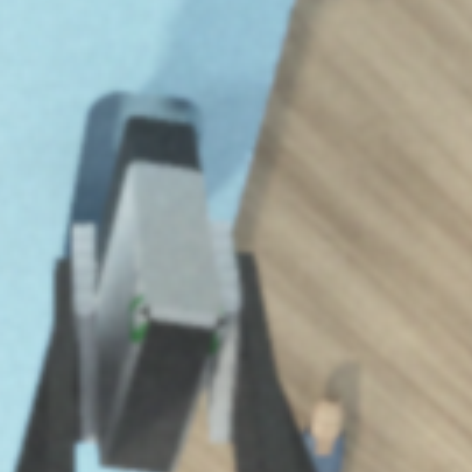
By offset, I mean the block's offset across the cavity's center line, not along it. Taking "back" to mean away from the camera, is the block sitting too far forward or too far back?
too far forward

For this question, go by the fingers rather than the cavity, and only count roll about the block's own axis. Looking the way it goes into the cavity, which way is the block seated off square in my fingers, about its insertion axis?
Clockwise

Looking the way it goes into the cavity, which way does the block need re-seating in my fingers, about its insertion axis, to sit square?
Counterclockwise

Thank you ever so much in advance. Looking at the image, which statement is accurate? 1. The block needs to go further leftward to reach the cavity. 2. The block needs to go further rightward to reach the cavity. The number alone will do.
1

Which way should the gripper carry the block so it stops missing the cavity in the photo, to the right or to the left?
It should carry it to the left.

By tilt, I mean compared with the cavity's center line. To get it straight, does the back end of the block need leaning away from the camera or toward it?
Away from the camera

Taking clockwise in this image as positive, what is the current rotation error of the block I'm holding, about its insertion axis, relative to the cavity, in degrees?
+3°

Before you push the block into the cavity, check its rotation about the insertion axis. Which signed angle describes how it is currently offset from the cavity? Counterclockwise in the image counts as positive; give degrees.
-3°

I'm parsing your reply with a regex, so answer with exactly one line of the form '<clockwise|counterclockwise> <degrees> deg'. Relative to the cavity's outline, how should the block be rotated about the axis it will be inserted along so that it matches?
counterclockwise 3 deg
